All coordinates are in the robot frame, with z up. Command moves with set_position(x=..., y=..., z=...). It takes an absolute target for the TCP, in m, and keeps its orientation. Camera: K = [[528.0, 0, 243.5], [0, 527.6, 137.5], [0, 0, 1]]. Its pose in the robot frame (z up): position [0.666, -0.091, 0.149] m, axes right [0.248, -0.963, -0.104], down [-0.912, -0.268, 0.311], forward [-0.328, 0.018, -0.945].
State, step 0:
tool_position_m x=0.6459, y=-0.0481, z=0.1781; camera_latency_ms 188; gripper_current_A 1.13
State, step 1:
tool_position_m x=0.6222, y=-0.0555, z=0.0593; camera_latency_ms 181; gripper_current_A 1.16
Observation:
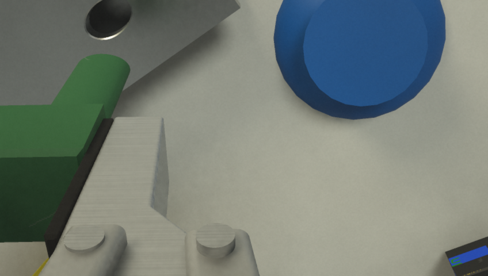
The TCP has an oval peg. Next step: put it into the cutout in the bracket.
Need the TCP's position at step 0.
x=0.6459, y=-0.0481, z=0.1781
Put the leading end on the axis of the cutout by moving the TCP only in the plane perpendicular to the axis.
set_position(x=0.6268, y=-0.0505, z=0.0608)
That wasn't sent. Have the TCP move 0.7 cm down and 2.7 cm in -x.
set_position(x=0.5952, y=-0.0555, z=0.0523)
